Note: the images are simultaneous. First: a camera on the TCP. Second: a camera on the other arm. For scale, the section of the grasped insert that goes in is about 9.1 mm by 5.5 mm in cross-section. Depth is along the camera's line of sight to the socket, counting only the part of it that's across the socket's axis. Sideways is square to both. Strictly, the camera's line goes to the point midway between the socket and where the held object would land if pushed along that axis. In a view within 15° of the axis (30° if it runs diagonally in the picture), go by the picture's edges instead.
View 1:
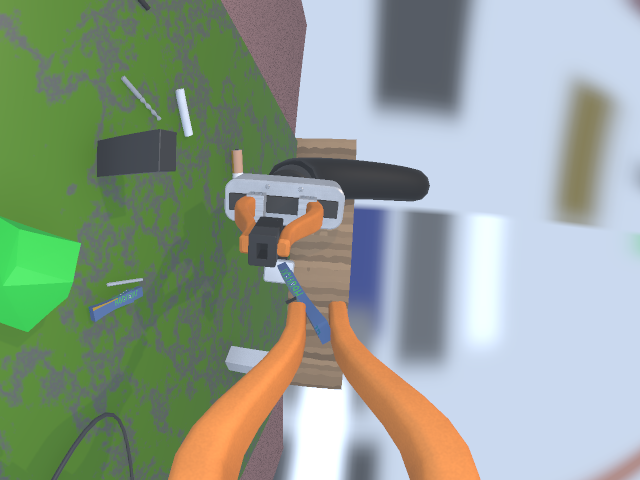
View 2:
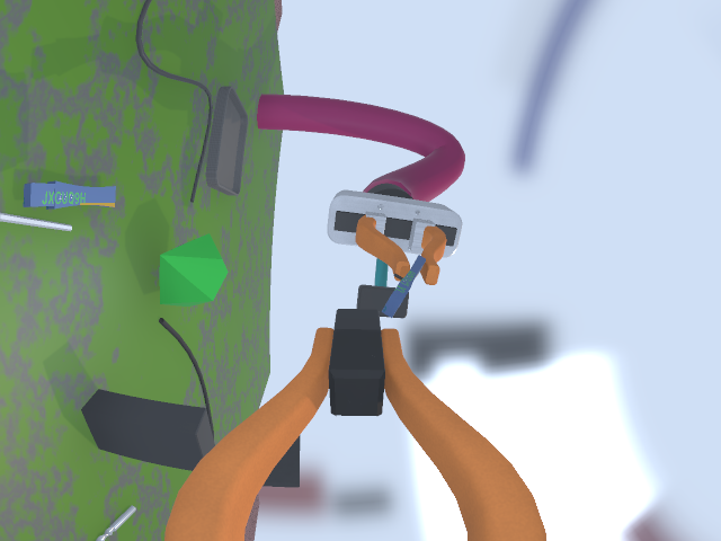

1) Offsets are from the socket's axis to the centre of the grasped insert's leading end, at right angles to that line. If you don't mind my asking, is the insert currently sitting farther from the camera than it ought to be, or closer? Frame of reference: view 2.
closer
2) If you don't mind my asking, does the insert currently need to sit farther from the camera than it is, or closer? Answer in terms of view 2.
farther
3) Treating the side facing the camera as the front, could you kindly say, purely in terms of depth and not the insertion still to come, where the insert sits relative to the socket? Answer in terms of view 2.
In front of it
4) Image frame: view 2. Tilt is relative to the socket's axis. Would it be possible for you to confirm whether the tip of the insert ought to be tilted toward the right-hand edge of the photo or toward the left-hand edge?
It ought to be tilted toward the right-hand edge.
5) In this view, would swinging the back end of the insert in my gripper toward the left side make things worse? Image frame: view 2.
No
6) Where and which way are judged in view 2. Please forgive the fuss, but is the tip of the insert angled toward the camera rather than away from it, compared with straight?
Yes
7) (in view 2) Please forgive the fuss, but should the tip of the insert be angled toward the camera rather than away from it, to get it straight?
No
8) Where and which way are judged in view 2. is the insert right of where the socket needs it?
yes
